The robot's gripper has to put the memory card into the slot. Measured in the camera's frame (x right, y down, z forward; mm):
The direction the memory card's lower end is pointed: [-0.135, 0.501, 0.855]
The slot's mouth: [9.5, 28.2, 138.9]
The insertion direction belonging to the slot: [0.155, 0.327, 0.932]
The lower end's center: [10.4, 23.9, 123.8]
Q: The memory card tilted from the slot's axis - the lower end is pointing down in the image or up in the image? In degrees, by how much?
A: 11 degrees down
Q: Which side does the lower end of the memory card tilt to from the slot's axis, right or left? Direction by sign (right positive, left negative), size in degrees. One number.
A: -17
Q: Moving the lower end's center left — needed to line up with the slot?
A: yes
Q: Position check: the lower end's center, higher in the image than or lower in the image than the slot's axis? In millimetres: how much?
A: 0.9 mm lower
